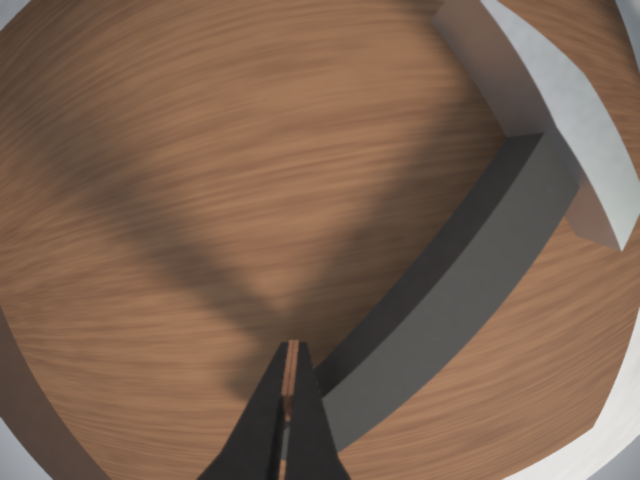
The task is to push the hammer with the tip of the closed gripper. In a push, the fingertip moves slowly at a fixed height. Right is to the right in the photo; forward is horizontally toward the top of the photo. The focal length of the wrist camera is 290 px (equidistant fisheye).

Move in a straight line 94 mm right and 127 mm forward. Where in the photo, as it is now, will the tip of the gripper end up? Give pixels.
(529, 40)

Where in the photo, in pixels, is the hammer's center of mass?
(561, 155)

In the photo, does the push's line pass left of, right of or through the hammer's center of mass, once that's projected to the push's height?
Left of it

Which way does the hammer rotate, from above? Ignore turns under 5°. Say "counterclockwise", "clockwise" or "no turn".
clockwise

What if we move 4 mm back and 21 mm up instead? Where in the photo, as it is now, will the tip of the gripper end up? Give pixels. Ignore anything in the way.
(291, 398)

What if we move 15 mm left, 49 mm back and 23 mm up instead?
(262, 469)
